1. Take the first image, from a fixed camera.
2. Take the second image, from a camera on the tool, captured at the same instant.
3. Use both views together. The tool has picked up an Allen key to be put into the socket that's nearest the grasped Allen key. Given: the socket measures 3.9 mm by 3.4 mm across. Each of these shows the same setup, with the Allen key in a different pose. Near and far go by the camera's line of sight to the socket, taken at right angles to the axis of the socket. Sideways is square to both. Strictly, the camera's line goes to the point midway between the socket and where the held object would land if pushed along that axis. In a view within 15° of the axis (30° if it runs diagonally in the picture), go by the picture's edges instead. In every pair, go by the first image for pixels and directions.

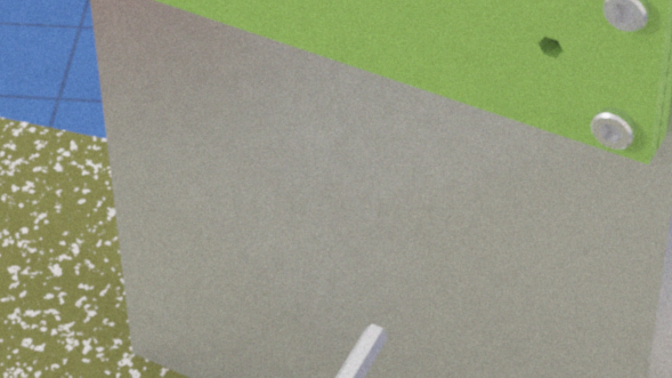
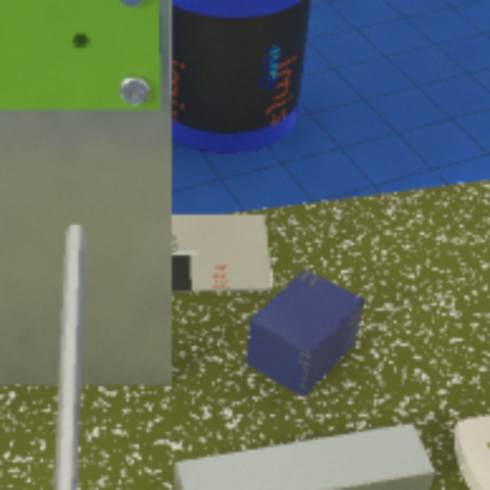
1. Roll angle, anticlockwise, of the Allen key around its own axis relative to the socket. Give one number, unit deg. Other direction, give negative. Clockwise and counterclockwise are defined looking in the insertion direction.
-3
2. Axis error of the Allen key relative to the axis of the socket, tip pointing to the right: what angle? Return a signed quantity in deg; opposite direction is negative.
-2
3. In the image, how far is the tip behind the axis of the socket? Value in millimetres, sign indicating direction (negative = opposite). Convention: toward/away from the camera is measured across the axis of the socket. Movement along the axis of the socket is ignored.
-1.0
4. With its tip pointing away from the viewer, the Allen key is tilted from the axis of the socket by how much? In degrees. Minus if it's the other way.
1
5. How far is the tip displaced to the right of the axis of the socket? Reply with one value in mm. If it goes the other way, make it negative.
2.7
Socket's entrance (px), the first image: (550, 48)
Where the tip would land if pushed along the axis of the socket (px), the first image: (569, 54)
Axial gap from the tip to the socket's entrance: 59.9 mm

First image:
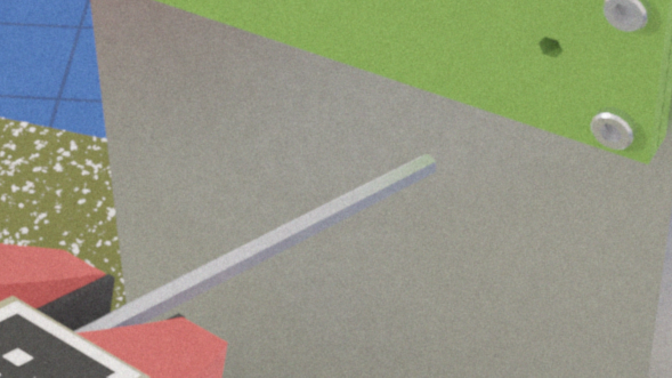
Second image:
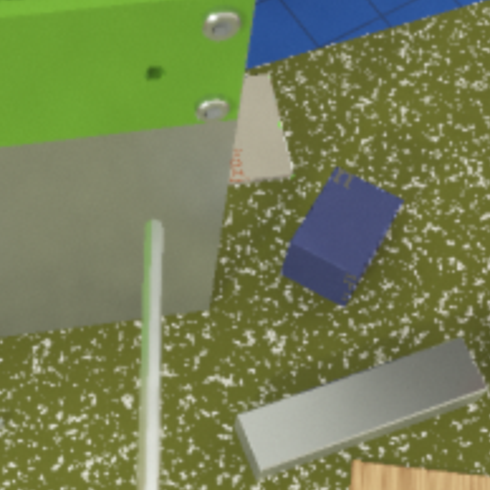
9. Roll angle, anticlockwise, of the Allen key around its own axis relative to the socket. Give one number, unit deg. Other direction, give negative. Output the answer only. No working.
-19
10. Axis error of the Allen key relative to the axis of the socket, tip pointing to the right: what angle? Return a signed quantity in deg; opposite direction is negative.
16
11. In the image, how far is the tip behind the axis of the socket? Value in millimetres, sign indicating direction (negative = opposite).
1.7
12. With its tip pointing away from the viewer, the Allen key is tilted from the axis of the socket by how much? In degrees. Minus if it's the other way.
14
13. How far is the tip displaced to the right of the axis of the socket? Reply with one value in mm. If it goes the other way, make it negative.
-4.4
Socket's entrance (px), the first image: (550, 48)
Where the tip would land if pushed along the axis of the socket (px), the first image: (520, 37)
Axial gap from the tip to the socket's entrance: 30.1 mm
